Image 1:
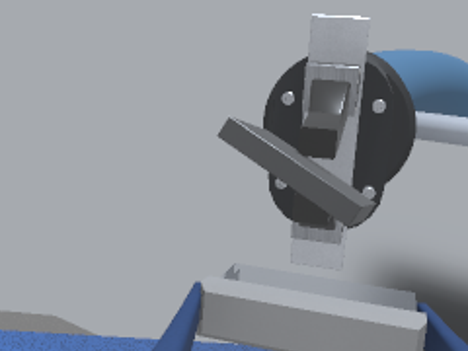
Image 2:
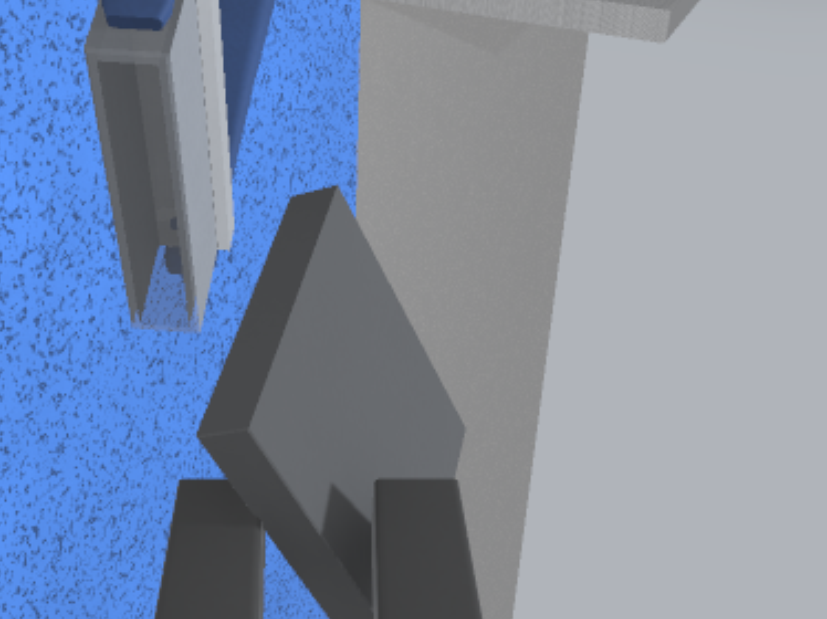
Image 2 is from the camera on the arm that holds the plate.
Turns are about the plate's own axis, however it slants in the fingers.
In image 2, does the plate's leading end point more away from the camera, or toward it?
Away

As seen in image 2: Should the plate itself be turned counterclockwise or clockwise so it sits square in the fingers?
Clockwise
